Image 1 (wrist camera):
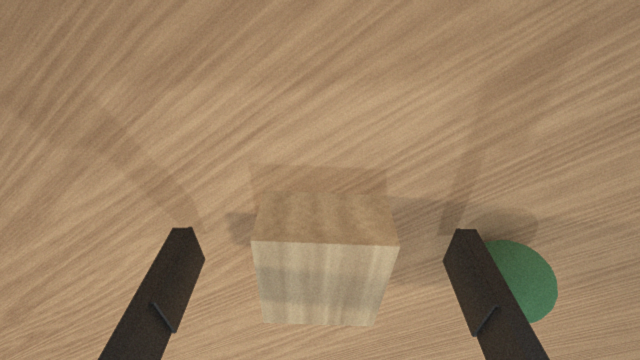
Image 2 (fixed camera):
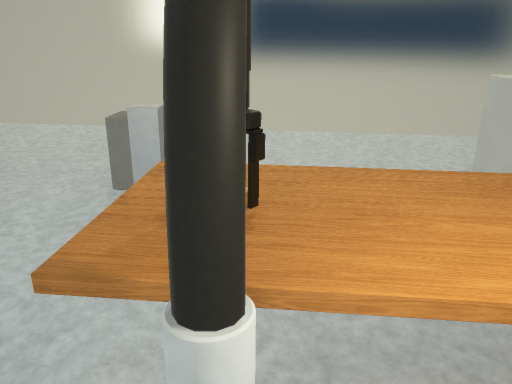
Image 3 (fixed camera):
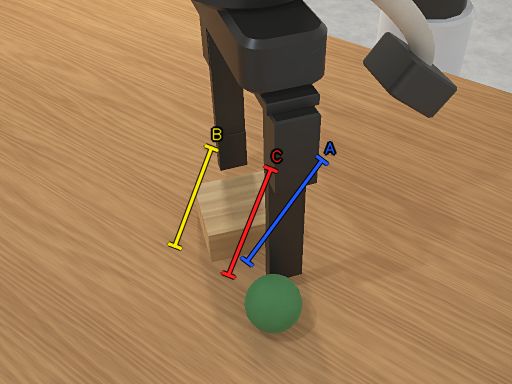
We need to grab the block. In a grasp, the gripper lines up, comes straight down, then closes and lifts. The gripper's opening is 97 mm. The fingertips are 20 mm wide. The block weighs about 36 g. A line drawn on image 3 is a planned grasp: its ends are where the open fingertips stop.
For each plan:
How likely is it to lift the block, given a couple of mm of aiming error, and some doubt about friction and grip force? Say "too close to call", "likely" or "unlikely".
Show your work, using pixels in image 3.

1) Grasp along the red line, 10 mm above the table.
Open fingertips: (228, 275) and (270, 169)
Way in: clear.
The fingers overlap it by 14 mm from their tips.
Width at the pads: 62 mm
Once gripped, the pads press on it about 10° from head-on.
Weight: about 36 g
Center of mass: (242, 214), 7 mm horizontally from the middle of where it's gripped
The pads can hold that.
Answer: likely
